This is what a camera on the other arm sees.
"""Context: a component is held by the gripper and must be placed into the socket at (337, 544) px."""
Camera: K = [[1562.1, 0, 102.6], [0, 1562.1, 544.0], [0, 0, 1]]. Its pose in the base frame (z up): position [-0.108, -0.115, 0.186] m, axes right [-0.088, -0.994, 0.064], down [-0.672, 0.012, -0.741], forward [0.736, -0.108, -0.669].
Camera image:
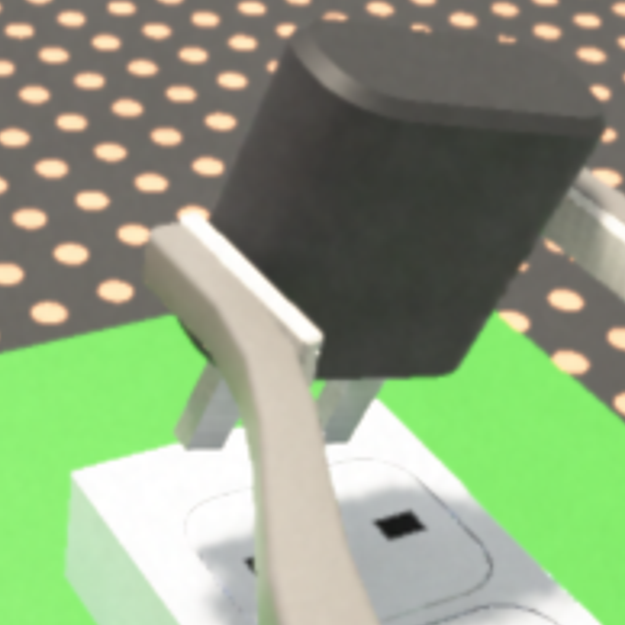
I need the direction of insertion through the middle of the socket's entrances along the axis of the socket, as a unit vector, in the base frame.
[0.00, 0.00, -1.00]
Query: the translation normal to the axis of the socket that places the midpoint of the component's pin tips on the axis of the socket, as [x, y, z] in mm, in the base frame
[-5.8, -12.1, 0.0]
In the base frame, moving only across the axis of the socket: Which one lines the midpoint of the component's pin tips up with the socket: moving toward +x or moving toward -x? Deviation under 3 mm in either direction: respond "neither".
-x
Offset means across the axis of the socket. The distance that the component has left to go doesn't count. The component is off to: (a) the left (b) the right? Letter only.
a
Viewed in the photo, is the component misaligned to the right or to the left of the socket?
Left
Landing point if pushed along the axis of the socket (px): [248, 518]
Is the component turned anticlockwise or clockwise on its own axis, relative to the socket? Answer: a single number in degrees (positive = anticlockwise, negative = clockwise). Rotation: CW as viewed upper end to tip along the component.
-1.6
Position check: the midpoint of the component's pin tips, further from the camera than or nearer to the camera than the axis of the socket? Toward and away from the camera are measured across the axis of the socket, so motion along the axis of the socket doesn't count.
Further
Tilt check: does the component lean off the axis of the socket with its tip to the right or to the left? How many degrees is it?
Left, 15.2°
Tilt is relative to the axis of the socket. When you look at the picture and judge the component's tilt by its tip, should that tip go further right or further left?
The tip should go further right.
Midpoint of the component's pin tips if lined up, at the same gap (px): [354, 466]
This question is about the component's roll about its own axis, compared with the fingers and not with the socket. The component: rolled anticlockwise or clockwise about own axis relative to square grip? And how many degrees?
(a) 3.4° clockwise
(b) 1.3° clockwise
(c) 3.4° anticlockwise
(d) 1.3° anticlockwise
a
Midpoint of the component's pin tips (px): [261, 441]
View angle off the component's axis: 55.6°
